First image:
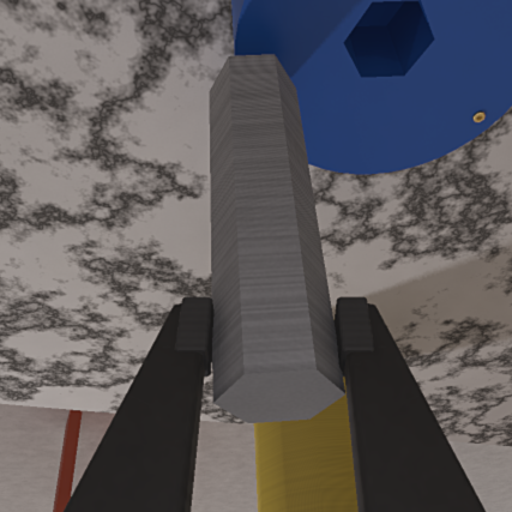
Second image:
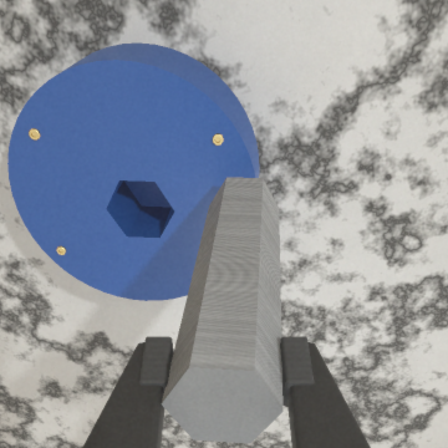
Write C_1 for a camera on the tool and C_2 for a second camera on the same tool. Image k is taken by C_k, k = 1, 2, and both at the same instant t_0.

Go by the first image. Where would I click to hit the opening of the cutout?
(389, 41)

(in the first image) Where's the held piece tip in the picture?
(252, 89)

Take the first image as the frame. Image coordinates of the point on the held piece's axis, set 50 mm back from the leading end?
(263, 208)

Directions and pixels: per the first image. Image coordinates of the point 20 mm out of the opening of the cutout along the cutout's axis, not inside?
(402, 79)

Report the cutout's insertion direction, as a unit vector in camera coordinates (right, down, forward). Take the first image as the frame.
[-0.07, -0.81, 0.58]

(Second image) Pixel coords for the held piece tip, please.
(244, 207)

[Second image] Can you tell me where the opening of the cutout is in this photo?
(140, 210)

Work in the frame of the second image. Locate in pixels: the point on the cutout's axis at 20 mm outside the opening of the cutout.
(129, 233)

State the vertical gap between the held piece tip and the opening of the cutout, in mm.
10.8 mm

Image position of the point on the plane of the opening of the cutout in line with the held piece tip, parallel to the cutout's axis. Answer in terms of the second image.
(245, 195)

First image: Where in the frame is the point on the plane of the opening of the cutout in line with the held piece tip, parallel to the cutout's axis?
(251, 69)

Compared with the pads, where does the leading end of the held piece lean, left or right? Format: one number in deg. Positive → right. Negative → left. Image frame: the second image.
4

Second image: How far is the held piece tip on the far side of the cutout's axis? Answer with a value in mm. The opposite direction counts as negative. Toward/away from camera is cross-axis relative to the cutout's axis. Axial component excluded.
-20.8

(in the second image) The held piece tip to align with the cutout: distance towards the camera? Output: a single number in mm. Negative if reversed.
-20.8
